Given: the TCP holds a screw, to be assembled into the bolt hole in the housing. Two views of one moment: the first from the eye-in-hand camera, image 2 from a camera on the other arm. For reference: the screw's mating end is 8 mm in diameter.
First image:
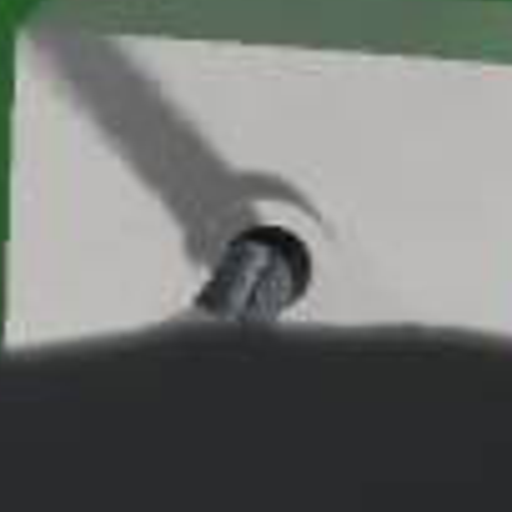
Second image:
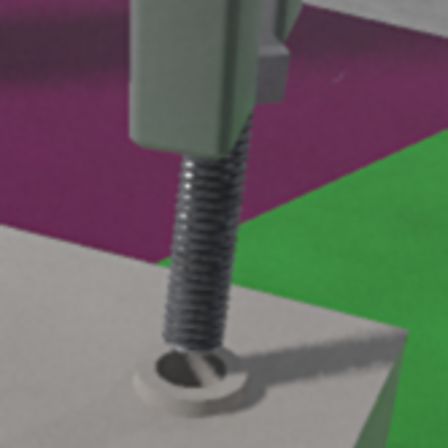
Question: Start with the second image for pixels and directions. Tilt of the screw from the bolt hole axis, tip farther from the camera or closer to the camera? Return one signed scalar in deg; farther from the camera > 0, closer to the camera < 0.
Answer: -6.7
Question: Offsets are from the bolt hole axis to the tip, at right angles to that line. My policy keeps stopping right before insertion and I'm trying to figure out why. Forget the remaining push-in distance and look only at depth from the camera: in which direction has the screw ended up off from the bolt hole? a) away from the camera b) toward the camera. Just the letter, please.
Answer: a
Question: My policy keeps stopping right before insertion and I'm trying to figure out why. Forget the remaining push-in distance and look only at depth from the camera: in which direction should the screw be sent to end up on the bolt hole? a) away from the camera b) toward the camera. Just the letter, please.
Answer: b
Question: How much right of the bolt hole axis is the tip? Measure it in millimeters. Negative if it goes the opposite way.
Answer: -0.1
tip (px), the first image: [254, 280]
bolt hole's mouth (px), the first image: [267, 268]
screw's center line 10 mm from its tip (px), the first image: [237, 309]
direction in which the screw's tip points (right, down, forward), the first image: [0.16, -0.27, 0.95]
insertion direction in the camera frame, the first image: [0.04, -0.27, 0.96]
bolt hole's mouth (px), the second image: [191, 368]
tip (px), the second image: [192, 342]
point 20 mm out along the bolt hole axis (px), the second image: [203, 224]
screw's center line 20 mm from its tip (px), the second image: [211, 188]
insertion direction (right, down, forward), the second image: [-0.09, 0.84, 0.54]
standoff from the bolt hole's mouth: 3.0 mm
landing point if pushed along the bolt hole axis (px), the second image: [190, 362]
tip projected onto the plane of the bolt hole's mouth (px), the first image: [255, 271]
